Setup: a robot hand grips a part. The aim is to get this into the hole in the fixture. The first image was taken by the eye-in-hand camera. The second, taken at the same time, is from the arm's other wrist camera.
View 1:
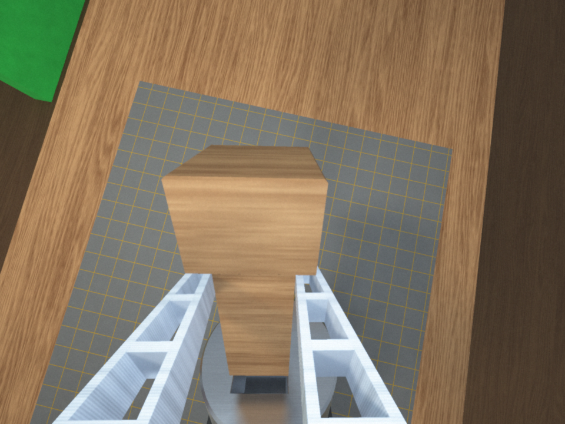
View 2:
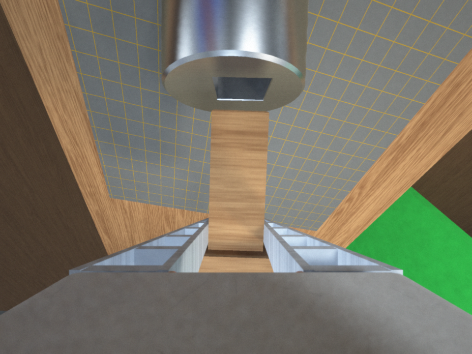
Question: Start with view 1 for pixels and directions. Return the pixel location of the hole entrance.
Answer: (261, 361)

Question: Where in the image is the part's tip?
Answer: (261, 346)

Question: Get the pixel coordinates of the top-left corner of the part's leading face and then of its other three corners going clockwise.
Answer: (240, 323), (285, 324), (286, 374), (231, 374)

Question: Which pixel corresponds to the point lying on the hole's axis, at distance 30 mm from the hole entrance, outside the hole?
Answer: (260, 339)

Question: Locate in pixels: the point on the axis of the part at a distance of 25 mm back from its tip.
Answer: (260, 325)

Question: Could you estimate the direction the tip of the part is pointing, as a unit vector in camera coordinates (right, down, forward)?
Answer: [-0.02, 0.88, 0.47]

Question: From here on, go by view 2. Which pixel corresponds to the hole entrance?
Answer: (241, 90)

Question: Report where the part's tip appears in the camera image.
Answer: (239, 117)

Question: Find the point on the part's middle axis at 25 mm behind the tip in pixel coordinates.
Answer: (238, 149)

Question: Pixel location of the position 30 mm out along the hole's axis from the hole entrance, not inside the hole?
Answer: (240, 129)

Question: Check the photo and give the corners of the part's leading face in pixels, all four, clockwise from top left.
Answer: (213, 109), (267, 111), (260, 123), (218, 122)

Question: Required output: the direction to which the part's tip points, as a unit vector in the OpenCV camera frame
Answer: [0.04, -1.00, -0.06]

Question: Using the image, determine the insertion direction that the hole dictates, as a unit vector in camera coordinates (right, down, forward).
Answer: [0.02, -1.00, -0.06]

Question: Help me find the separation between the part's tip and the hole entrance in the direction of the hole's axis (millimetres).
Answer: 20.7

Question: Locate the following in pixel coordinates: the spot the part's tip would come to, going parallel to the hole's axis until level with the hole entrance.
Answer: (240, 90)

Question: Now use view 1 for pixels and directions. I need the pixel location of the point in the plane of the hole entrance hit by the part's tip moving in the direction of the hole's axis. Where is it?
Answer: (262, 361)

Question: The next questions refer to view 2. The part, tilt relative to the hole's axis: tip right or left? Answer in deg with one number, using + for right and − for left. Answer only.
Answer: 1
